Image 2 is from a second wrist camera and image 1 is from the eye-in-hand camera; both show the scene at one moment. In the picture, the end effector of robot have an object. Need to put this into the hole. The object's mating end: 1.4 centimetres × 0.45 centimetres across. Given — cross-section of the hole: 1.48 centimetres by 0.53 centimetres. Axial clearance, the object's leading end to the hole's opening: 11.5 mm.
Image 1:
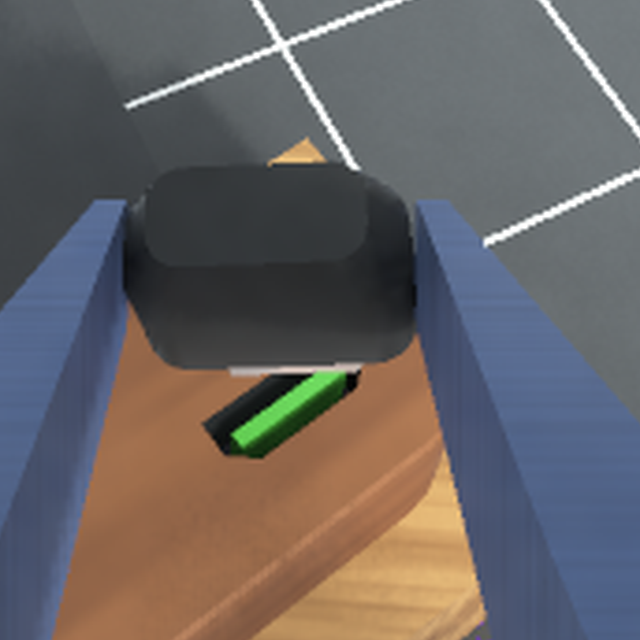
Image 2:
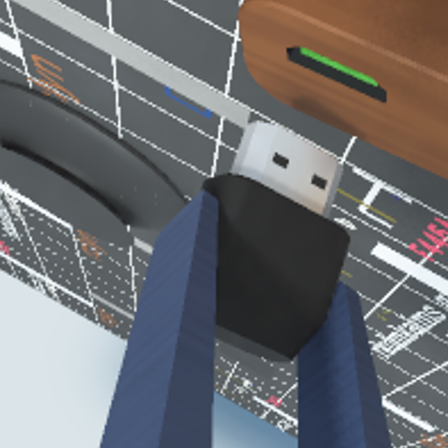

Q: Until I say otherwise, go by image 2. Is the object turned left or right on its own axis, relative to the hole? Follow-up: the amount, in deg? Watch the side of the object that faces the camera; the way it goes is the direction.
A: right, 37°
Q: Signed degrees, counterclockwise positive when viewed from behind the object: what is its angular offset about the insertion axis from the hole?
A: -37
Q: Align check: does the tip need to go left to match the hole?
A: yes
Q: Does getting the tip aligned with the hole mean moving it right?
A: no
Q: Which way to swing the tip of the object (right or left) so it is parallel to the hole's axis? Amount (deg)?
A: right, 11°
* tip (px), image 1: (294, 345)
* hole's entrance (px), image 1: (291, 397)
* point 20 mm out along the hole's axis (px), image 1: (308, 290)
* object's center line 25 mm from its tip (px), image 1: (258, 223)
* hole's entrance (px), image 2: (336, 71)
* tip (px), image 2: (300, 144)
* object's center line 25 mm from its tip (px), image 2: (240, 326)
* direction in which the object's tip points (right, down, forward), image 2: [0.30, -0.90, 0.30]
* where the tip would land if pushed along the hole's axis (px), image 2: (341, 73)
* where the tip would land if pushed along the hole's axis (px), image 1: (285, 404)
